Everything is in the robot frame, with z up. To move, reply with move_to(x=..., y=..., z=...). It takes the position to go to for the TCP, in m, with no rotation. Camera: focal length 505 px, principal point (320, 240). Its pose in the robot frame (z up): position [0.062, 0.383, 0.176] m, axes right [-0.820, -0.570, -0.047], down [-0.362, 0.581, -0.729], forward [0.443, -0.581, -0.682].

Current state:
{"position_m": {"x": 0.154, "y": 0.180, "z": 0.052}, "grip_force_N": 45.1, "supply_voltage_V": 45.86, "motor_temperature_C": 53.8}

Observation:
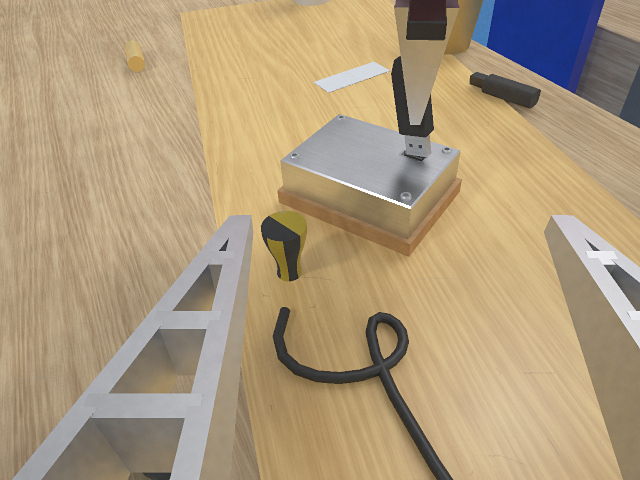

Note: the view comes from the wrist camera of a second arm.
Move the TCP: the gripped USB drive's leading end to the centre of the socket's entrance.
move_to(x=0.157, y=0.180, z=0.050)

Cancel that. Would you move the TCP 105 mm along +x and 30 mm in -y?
move_to(x=0.259, y=0.150, z=0.052)
